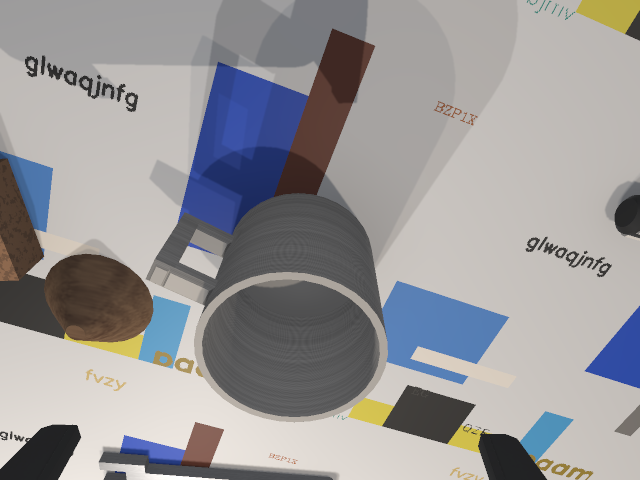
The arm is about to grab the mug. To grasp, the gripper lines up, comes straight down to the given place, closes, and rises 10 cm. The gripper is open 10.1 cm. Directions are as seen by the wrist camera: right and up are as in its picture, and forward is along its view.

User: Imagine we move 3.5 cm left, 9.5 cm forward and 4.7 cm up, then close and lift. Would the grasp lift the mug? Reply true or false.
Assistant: false

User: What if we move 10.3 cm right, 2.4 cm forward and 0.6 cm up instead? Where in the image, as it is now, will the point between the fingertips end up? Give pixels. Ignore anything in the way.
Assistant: [625, 383]

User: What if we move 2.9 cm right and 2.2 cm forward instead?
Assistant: [381, 404]
